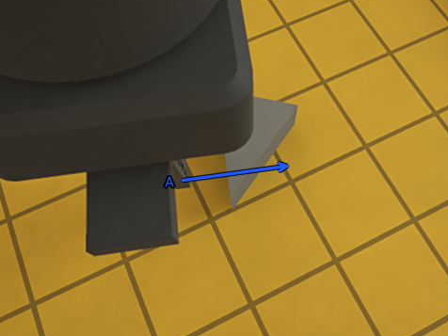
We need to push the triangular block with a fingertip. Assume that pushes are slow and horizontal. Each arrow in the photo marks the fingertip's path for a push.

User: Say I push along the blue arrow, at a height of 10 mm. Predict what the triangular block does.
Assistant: It slides, and turns counterclockwise by about 55° (seen from above).
